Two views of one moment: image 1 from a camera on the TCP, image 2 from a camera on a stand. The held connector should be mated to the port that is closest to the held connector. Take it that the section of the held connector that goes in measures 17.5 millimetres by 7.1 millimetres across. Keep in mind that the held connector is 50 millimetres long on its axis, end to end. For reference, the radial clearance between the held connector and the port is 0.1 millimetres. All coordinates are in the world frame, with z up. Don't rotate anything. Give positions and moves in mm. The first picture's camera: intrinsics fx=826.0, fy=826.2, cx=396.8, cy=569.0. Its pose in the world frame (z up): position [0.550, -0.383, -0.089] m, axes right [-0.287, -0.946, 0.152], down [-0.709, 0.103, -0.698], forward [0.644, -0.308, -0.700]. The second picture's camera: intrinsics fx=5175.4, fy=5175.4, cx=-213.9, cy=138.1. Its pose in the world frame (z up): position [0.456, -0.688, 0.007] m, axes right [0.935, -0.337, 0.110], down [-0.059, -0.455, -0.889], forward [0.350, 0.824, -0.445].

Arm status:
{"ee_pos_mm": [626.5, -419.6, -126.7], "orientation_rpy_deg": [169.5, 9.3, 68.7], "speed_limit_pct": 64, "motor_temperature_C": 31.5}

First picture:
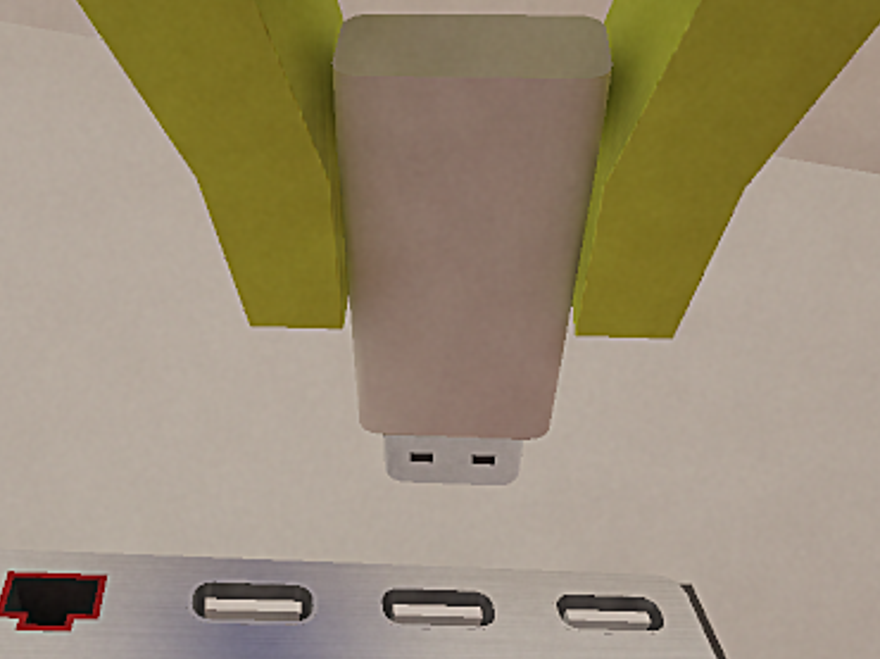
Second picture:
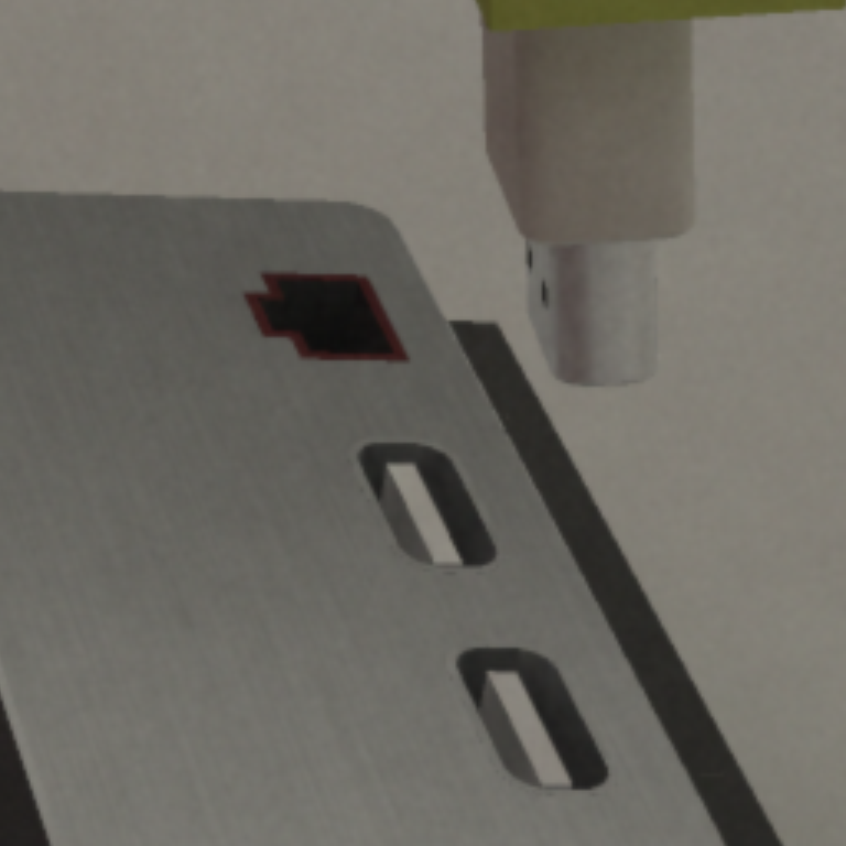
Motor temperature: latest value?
31.5 C

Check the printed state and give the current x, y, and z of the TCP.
[626.5, -419.6, -126.7]
